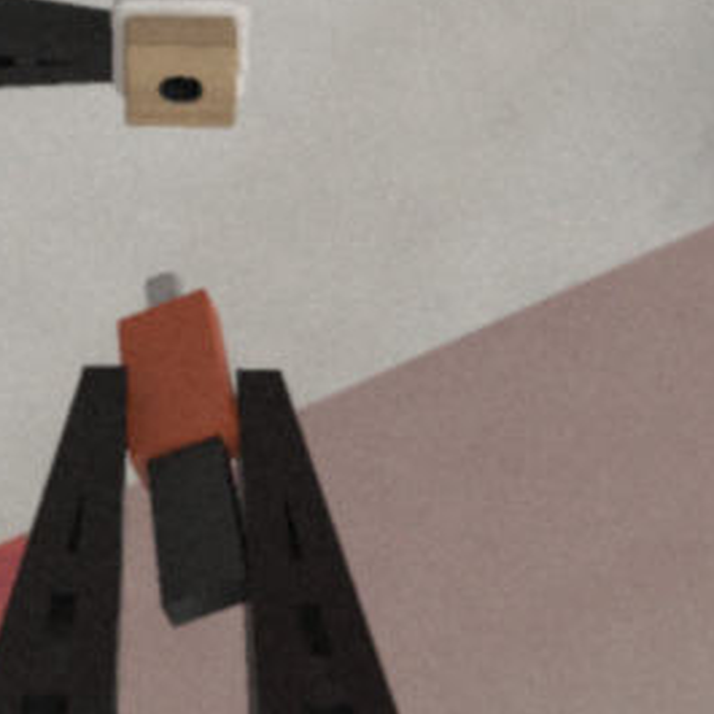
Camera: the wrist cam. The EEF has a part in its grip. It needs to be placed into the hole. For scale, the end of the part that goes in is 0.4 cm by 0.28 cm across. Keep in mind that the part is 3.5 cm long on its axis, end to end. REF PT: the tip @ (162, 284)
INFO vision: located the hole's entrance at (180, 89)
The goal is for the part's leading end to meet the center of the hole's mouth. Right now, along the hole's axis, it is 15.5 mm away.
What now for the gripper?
Swing the part's back end 6 degrees to the left and 7 degrees further from the camera, pivoting on its tip. Turn it 22 degrees clockwise, as seen from its back end. Move the part 2 mm to the right and 12 mm nearer to the camera. Then slide it straight in.

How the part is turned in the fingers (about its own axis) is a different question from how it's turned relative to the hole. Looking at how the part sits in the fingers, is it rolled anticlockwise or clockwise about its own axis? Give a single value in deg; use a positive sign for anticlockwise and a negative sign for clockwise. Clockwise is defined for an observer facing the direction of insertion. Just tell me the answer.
23

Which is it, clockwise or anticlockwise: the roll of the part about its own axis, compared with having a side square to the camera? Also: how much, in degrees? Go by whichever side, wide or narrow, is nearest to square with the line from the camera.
anticlockwise, 16 degrees
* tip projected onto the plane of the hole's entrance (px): (163, 176)
